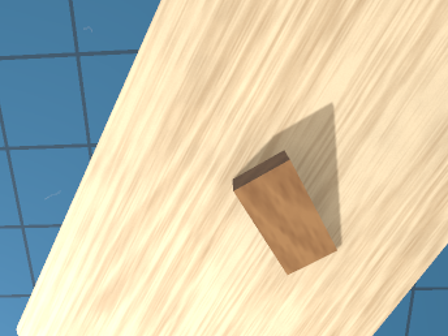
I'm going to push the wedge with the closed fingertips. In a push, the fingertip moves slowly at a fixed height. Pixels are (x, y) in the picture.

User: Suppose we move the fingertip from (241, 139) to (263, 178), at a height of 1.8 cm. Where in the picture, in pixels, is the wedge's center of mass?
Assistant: (280, 206)

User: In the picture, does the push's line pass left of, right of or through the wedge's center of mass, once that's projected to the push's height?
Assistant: Through it

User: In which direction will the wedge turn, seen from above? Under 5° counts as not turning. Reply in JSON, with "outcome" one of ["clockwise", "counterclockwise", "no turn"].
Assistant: {"outcome": "no turn"}
